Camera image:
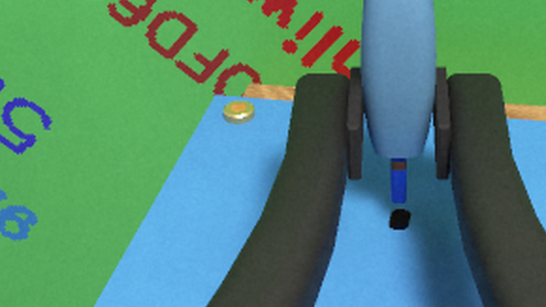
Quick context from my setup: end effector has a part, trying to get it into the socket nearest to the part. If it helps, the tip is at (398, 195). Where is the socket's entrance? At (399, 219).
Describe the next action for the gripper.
Twist the part 9° clockwise, as seen from its rear end. Then push it straight in.
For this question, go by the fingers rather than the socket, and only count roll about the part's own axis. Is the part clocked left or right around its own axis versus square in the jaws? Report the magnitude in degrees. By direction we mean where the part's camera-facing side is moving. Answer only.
0°
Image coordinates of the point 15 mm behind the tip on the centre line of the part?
(398, 99)
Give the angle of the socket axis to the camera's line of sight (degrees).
52
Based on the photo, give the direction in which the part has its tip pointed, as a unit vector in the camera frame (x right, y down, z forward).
[0.00, 0.86, 0.51]
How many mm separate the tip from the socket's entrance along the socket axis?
4.0 mm
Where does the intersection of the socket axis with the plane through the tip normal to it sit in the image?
(399, 195)
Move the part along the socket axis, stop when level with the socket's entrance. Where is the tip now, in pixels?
(398, 219)
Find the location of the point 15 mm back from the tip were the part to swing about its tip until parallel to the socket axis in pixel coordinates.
(398, 99)
